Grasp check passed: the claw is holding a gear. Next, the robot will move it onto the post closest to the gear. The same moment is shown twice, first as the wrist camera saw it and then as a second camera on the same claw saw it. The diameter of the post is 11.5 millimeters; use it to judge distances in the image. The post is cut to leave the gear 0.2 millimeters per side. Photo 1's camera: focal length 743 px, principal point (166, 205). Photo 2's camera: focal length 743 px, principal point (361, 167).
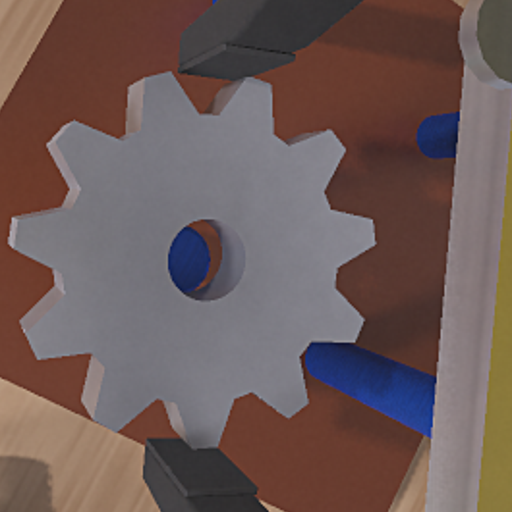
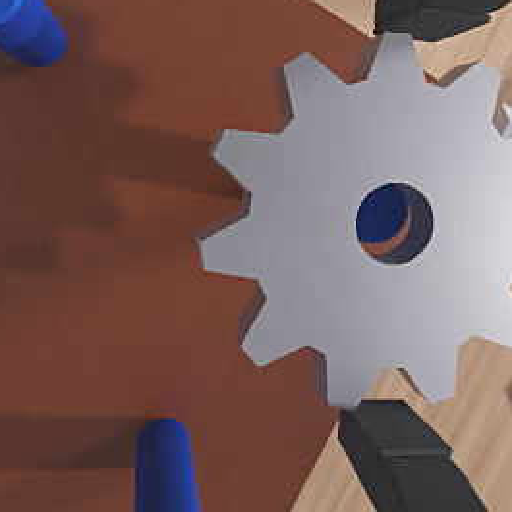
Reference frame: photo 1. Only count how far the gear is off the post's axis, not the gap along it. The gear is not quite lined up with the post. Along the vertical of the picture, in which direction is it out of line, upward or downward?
Upward
